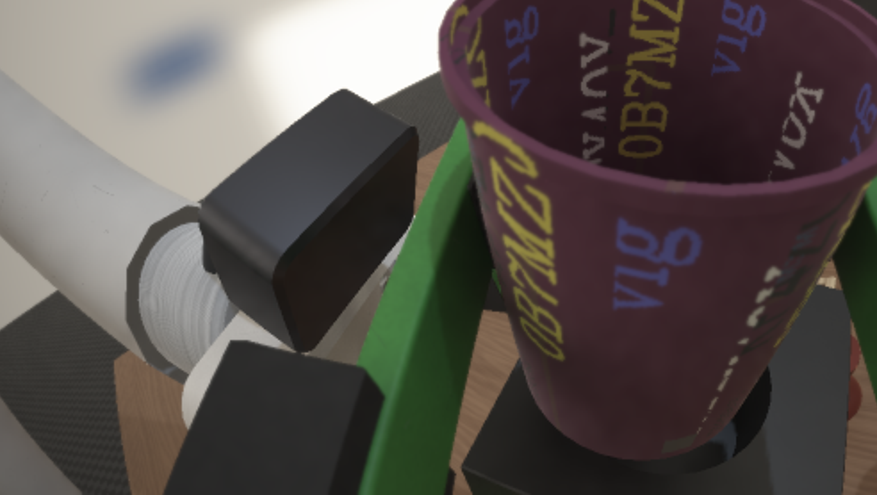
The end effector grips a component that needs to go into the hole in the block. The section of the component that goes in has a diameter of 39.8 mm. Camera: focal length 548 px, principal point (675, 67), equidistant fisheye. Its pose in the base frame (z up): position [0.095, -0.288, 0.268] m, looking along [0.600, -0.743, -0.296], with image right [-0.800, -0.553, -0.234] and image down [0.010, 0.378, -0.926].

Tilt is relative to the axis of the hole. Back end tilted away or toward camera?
toward
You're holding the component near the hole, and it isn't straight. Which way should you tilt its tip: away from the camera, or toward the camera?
toward
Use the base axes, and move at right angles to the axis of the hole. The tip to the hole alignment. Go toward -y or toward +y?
-y
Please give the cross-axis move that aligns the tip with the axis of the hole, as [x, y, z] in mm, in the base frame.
[-3.1, -7.0, -2.1]
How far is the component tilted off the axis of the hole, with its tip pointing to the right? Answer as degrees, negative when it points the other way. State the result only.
4
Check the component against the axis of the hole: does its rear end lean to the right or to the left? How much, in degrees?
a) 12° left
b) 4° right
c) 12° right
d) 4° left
d
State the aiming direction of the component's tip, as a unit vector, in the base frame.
[0.41, 0.01, -0.91]
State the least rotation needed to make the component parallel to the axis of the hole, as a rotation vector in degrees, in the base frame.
[3, -3, 1]
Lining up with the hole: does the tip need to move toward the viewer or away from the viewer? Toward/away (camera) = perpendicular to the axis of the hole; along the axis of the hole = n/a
Away
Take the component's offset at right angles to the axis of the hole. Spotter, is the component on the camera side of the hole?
Yes
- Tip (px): (637, 357)
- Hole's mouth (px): (665, 373)
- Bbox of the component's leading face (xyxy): [524, 271, 748, 459]
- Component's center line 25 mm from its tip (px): (649, 274)
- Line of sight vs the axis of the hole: 30°
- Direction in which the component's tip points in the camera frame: [-0.12, 0.85, 0.51]
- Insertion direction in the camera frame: [-0.19, 0.85, 0.49]
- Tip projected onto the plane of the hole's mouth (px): (629, 385)
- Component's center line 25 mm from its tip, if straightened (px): (662, 273)
